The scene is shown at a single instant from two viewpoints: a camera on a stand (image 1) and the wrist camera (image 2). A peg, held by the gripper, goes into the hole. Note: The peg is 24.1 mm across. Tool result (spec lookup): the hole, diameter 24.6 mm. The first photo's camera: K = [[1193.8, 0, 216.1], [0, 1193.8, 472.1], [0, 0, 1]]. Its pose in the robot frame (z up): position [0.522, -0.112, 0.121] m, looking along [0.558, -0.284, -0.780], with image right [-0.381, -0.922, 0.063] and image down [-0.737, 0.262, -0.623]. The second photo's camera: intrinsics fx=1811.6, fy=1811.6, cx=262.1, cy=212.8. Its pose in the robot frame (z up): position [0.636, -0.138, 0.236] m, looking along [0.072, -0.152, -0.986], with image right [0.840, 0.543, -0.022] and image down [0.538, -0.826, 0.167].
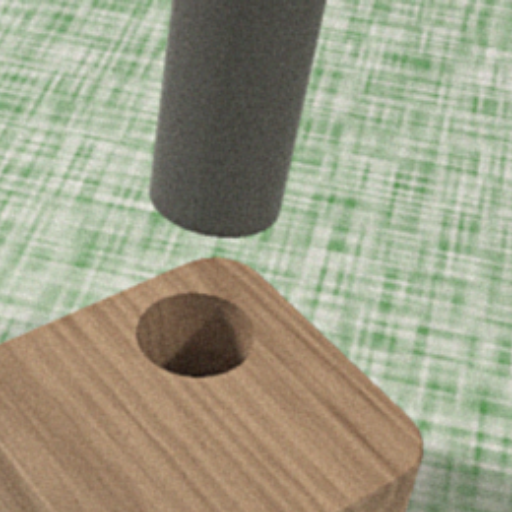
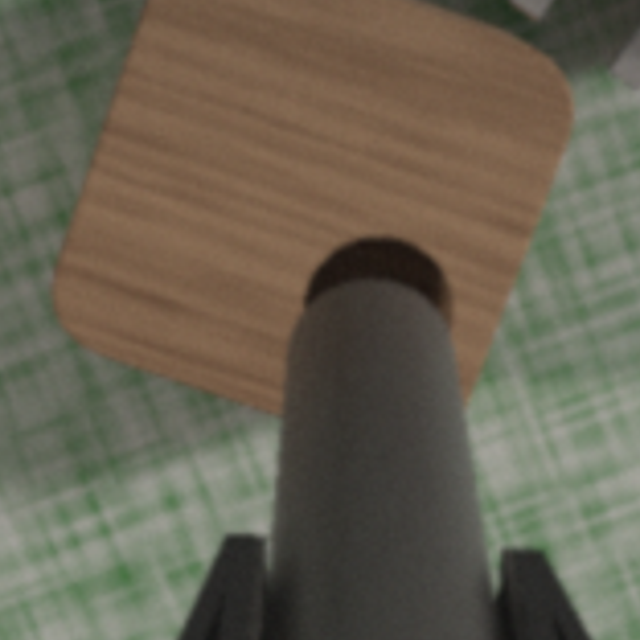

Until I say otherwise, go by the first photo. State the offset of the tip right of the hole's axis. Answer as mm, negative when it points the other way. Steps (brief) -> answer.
Tip at (215, 198), hole at (195, 333)
Gap along the axis ≈ 36.5 mm
Pushed straight in, it lands at (204, 342)
Its miss has a component of 8.8 px right
Scale that way ≈ 4.9 px/mm
Offset = 8.8 / 4.9 = 1.8 mm
=> 1.8
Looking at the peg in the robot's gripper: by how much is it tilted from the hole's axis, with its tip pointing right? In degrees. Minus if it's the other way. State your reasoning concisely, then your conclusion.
Tip at (215, 198)
30 mm back along its center line: (242, 41)
If it were straight, that would be at (226, 47)
The difference has a component of 14.9 px right
At about 6.21 px/mm, that's 14.9 / 6.21 = 2.4 mm
Its back end leans asin(2.4 / 30) = 5° that way, so its tip points left
=> -5
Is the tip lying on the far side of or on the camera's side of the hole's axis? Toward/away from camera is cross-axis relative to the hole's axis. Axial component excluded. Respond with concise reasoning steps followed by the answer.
The first photo: tip at (215, 198), hole at (195, 333)
The second photo: tip at (370, 359), hole at (378, 309)
Let g be the gap along the axis, d the offset away from the first photo's camera, and s the offset to the right in the first photo
s ≈ 1.8 mm
In the first photo it looks 24.4 mm out along the axis: 0.71 g + 0.7 d = 24.4
In the second photo it looks 6.8 mm out along the axis: 0.22 g + 0.91 d + 0.35 s = 6.8
Solving: g = 36.3 mm, d = -2.0 mm
=> camera's side
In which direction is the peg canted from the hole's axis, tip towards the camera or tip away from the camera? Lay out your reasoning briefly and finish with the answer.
If it were straight, the peg would be seen about 52° from end-on
It's seen about 57° from end-on
Its back end leans 57 - 52 = 5° away from the camera, so its tip points towards the camera
=> towards
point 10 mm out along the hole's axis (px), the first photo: (198, 297)
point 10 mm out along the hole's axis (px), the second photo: (381, 323)
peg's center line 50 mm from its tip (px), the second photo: (376, 513)
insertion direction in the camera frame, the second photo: [0.02, -0.17, 0.99]
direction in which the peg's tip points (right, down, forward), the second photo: [0.04, -0.28, 0.96]
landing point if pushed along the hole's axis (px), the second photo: (362, 304)
